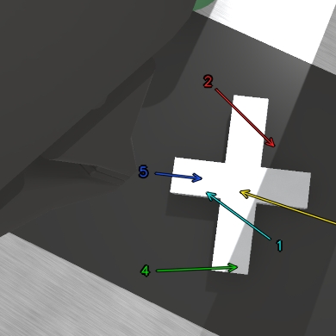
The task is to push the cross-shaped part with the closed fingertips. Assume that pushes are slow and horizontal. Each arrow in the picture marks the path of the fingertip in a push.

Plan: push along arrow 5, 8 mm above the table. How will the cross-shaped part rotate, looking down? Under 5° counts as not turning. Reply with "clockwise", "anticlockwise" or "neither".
neither

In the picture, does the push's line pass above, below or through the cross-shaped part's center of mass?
Through it
